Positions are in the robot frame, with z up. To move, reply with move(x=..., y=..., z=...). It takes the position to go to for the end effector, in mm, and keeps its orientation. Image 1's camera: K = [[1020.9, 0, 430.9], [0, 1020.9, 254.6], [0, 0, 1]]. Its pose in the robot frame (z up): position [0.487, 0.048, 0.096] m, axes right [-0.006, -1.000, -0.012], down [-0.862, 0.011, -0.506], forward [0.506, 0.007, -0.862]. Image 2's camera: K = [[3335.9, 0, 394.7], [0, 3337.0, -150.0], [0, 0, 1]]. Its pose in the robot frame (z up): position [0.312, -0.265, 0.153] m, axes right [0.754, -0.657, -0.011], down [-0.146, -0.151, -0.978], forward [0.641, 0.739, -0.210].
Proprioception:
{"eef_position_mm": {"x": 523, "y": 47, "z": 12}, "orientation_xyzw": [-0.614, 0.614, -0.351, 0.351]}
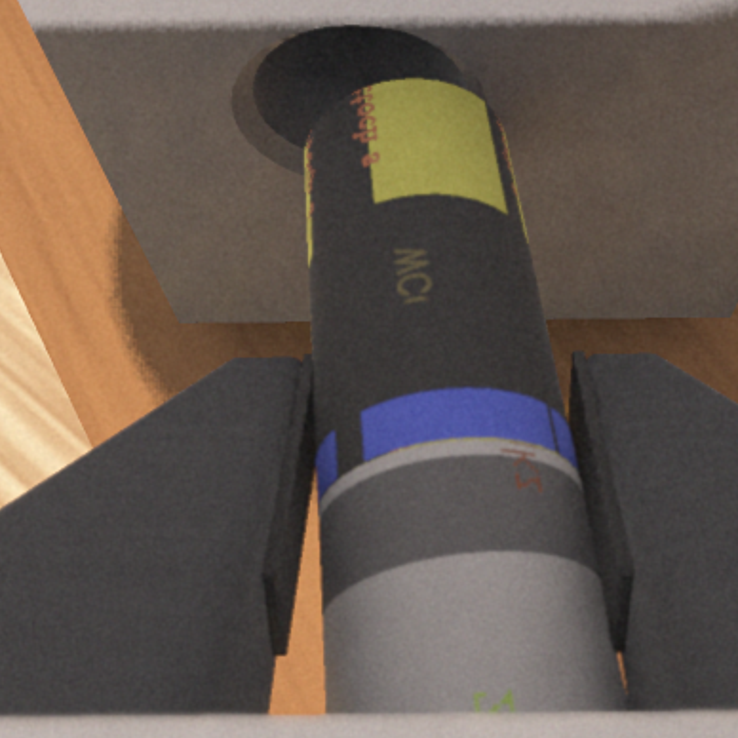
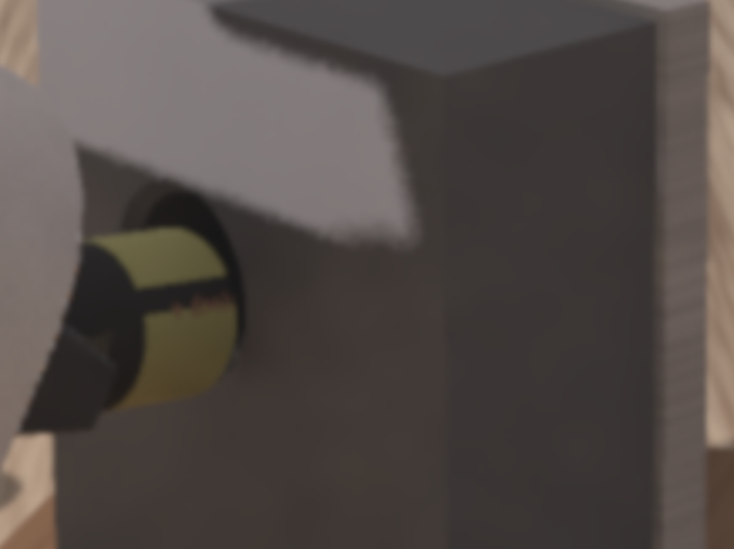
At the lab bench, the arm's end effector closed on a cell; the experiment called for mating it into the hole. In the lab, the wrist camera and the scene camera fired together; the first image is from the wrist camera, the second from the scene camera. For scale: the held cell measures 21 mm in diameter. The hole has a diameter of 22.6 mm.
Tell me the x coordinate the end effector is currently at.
523
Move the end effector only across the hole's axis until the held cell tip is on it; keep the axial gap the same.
move(x=523, y=52, z=14)
